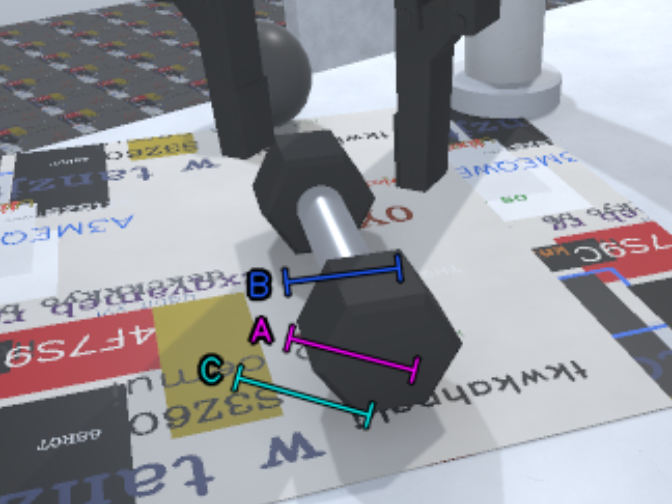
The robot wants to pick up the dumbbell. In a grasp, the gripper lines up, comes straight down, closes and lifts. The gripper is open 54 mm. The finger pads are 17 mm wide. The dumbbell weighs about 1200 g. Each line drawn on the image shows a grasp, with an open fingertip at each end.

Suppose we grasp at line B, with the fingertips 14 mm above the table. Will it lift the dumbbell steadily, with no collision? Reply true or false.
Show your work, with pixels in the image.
Open fingertips: (286, 282) and (399, 268)
Way in: clear.
The fingers overlap it by 24 mm from their tips.
Width at the pads: 24 mm
Once gripped, the pads press on it head-on.
Weight: about 1200 g
Center of mass: (340, 252), 0 mm horizontally from the middle of where it's gripped
The pads can hold that.
Answer: true
